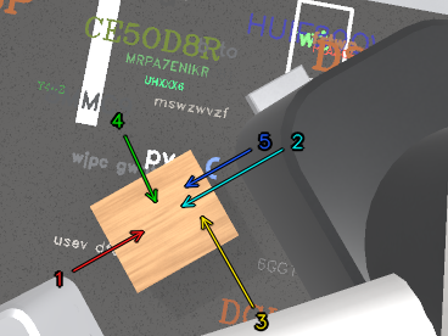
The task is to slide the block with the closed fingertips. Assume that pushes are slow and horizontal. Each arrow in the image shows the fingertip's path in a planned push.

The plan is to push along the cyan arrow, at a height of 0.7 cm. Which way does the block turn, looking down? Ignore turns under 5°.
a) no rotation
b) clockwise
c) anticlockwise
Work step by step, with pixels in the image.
The push goes from (282, 149) to (183, 205).
In the image, it goes mostly left.
The center of mass is at (163, 218).
The push's line passes through the center of mass.
Pushing left, through the center of mass, slides it with almost no turn.
Answer: a
